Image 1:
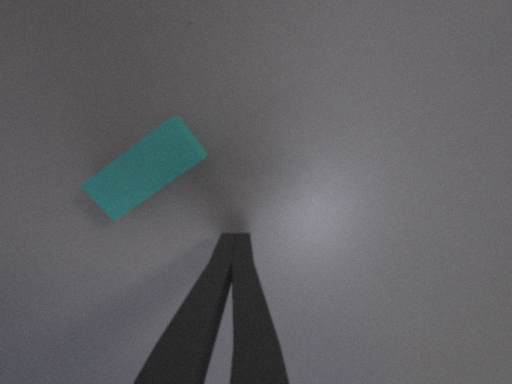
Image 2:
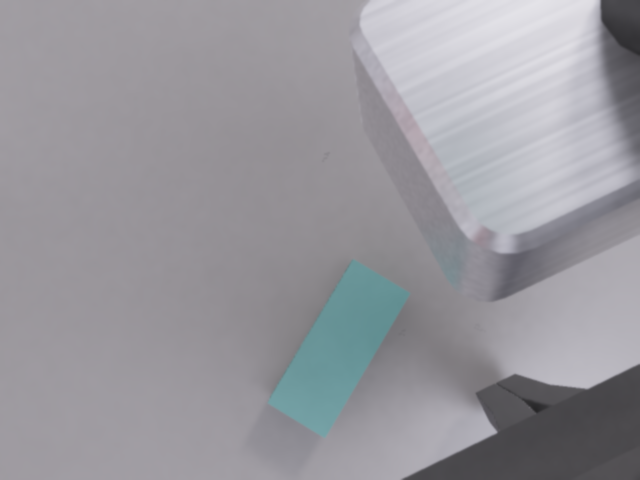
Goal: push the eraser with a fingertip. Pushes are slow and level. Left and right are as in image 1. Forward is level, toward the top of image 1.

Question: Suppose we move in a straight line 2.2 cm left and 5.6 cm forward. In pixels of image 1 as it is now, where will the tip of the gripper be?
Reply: (183, 131)

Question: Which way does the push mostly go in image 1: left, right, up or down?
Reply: up

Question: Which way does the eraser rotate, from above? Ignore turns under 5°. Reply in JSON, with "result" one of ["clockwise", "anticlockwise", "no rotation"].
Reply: {"result": "anticlockwise"}

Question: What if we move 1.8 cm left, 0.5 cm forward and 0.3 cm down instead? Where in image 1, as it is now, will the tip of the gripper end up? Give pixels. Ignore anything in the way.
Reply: (202, 231)
